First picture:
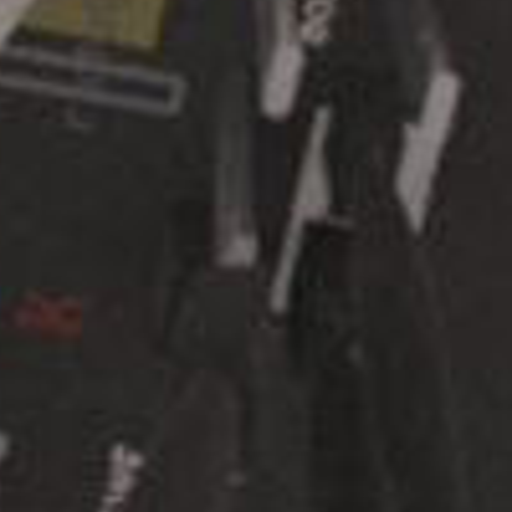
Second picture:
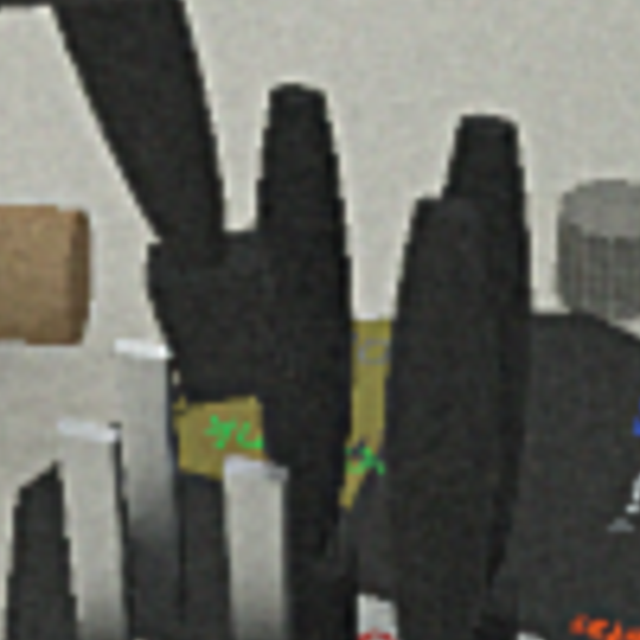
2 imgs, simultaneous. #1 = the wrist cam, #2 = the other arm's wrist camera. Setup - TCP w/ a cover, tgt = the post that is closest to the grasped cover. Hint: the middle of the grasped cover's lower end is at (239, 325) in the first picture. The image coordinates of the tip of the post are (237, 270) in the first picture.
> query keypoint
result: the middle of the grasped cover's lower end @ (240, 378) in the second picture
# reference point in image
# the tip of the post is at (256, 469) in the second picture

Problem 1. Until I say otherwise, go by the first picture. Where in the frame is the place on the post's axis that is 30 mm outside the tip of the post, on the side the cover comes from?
(243, 442)
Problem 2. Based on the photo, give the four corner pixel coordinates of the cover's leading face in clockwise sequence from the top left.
(196, 266), (270, 260), (282, 384), (208, 390)
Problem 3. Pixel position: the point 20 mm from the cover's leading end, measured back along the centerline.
(211, 410)
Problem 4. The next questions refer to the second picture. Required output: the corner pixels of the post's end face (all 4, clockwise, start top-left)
(230, 455), (292, 469), (284, 484), (221, 469)
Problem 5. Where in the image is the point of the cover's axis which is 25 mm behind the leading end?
(185, 212)
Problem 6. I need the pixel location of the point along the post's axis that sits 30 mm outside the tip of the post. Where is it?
(248, 256)
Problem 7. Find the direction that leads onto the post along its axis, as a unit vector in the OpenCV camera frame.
[0.05, 0.84, 0.55]
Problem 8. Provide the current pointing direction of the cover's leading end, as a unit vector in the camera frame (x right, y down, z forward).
[0.24, 0.75, 0.62]
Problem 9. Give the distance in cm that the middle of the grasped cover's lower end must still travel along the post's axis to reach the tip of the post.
1.33 cm
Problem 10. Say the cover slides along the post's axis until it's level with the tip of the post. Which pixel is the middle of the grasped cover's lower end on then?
(244, 468)
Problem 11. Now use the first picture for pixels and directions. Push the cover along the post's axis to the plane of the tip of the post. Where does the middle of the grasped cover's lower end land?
(237, 256)
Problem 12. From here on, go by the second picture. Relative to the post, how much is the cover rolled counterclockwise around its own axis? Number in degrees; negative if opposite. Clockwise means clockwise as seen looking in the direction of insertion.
+18
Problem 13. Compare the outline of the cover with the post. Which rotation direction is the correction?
Clockwise
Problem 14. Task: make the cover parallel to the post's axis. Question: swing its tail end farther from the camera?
yes
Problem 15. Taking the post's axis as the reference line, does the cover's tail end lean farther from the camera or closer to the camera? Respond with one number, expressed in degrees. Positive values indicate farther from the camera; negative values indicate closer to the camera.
-6
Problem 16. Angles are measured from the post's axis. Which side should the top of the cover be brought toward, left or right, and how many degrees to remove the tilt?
Right, 11°
